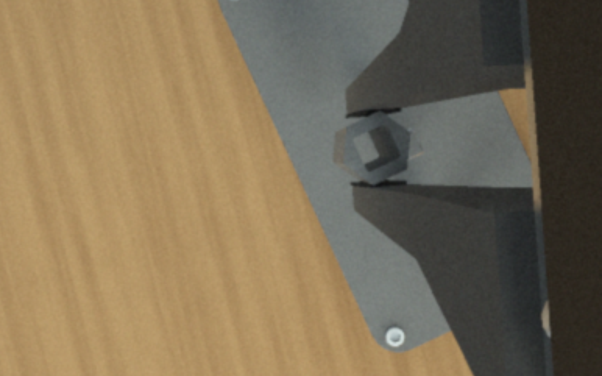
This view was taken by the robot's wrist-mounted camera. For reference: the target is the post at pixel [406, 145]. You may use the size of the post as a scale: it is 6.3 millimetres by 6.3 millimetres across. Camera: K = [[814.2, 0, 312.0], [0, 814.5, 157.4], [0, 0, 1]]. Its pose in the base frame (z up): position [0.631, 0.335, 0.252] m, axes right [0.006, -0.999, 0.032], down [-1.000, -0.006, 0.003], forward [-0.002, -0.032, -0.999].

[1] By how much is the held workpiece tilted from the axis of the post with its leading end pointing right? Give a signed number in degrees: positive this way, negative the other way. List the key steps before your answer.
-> Leading end at [359, 149]
30 mm back along its center line: [373, 148]
If it were straight, that would be at [374, 148]
The difference has a component of 0.3 px left
At about 5.36 px/mm, that's 0.3 / 5.36 = 0.1 mm
Its rear end leans asin(0.1 / 30) = 0° that way
=> 0
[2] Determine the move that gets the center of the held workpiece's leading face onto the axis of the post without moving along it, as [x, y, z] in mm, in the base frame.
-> [0.9, -10.4, 0.0]
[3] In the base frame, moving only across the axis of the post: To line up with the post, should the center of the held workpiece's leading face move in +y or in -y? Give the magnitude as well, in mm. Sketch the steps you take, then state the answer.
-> Move right ≈ 10.4 mm, along [0.01, -1.00, 0.00]
Move down in the image ≈ -0.9 mm, along [-1.00, -0.01, 0.00]
y: 10.4 × -1.0 + -0.9 × -0.01 = -10.4 mm
=> -y, 10.4 mm
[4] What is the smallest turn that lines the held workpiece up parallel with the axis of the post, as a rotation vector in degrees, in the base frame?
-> [0, 0, 0]
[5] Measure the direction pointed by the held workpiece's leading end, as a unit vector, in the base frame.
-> [0.00, 0.00, -1.00]
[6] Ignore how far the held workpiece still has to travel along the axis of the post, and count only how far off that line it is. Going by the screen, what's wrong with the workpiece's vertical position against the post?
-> It's low
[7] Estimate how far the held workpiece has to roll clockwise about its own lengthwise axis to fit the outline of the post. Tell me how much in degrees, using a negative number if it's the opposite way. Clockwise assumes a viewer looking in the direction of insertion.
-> 0
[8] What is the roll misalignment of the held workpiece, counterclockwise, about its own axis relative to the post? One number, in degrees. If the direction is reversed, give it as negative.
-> 0
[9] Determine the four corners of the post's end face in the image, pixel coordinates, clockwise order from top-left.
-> [389, 139], [412, 129], [422, 151], [400, 162]
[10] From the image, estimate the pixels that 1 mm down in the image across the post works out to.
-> 4.5
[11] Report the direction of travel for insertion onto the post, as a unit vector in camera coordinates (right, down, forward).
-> [-0.03, 0.00, 1.00]
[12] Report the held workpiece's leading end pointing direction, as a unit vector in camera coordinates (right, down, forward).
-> [-0.03, 0.00, 1.00]
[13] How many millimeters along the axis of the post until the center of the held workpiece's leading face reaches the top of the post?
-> Unclear when looking along the axis: about 0 to 11 mm. A look from the side would help.
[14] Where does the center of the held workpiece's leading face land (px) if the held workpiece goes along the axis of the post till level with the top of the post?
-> [359, 149]
